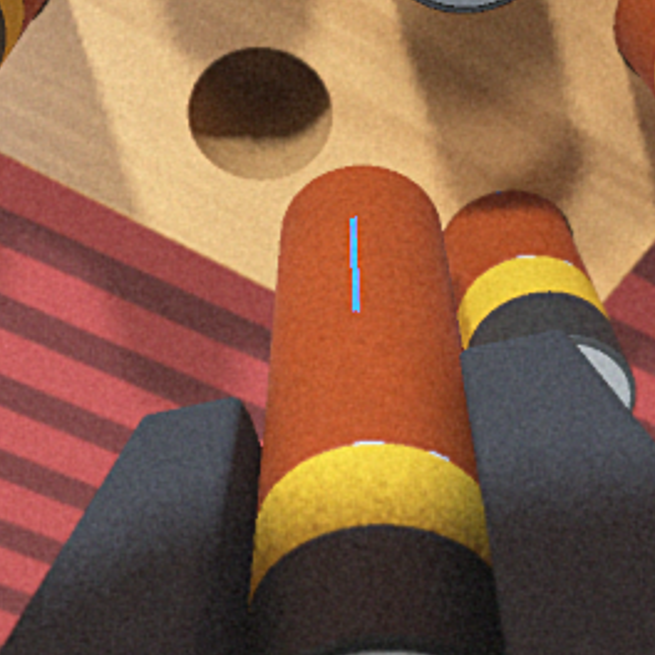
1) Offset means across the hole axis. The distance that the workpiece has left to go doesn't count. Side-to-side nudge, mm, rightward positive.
-9.4 mm

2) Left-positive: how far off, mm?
-9.4 mm

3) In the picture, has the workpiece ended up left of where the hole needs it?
No

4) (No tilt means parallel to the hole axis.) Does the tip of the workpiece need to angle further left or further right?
Further left

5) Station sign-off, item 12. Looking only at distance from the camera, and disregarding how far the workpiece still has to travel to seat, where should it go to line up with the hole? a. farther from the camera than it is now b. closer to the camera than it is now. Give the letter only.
b
